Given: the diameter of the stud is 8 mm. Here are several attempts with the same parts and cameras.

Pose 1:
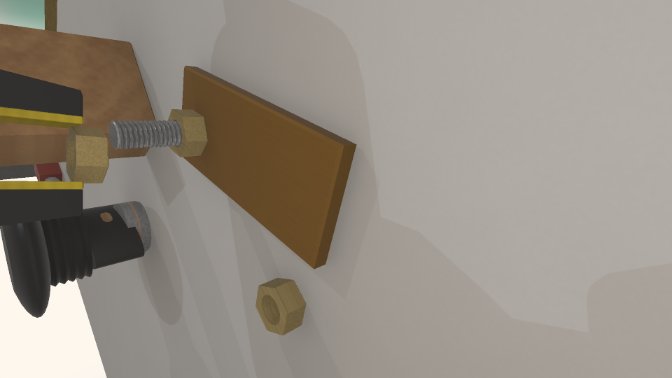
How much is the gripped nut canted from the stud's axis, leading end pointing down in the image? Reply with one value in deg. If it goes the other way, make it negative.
8
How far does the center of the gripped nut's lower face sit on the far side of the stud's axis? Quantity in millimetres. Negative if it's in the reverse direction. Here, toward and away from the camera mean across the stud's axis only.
0.3
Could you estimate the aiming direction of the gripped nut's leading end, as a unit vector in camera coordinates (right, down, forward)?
[0.69, 0.00, 0.73]

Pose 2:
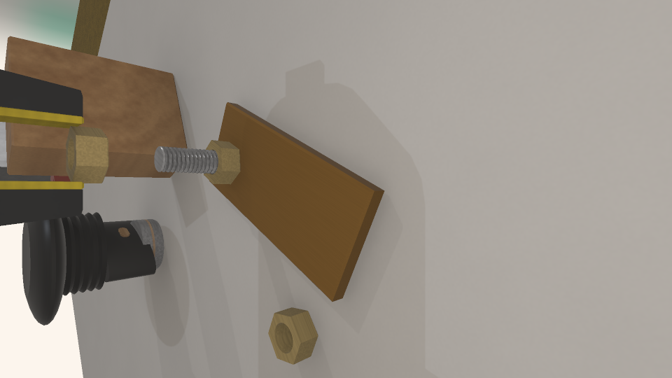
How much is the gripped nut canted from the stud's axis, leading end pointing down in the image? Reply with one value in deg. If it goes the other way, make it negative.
0
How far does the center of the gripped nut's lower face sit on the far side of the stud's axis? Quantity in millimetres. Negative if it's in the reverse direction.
0.0
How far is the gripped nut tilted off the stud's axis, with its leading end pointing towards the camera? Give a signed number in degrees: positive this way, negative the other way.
0
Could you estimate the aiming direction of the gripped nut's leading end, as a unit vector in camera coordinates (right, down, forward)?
[0.69, 0.00, 0.73]

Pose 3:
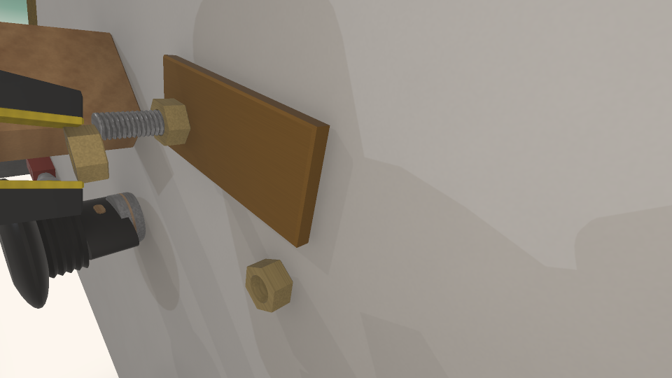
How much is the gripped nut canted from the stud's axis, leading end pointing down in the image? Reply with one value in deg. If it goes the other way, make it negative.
-2
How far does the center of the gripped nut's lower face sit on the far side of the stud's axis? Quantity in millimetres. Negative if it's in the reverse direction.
-5.9
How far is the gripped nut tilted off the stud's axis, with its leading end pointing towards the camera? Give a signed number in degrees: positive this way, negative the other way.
7
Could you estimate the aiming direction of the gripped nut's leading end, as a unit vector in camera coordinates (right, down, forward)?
[0.75, -0.22, 0.62]

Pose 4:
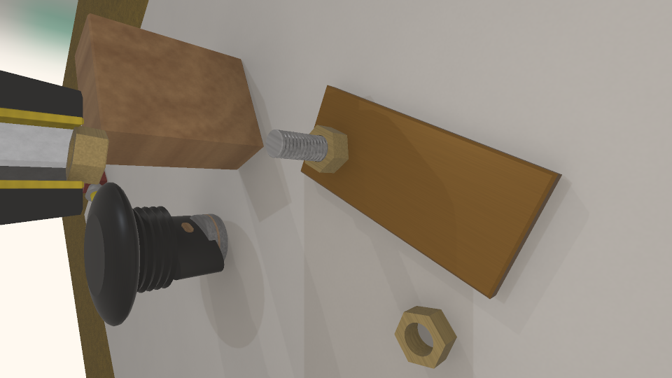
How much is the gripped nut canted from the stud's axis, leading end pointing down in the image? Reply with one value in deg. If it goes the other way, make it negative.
6
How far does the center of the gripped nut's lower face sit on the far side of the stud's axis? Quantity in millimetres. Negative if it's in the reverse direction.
31.7
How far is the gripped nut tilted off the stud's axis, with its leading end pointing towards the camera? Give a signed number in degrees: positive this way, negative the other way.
5
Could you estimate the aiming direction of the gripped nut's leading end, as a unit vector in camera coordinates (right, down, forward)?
[0.73, 0.12, 0.68]

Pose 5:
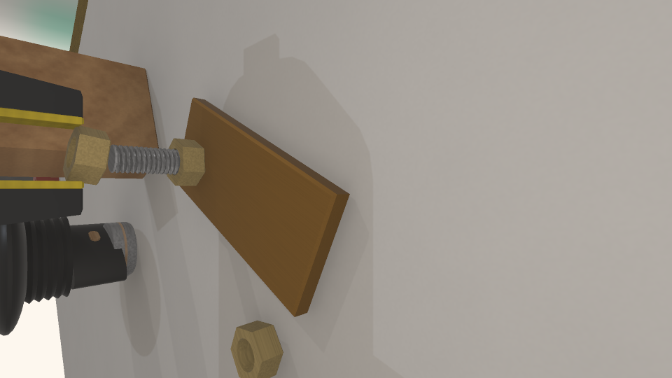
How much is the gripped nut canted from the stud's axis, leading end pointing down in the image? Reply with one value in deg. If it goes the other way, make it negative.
9
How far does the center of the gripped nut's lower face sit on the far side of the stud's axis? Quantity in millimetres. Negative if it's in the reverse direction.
0.0
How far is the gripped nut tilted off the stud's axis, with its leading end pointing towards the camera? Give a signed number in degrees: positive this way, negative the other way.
0
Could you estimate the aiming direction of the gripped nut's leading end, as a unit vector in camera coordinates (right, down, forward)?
[0.67, 0.16, 0.73]
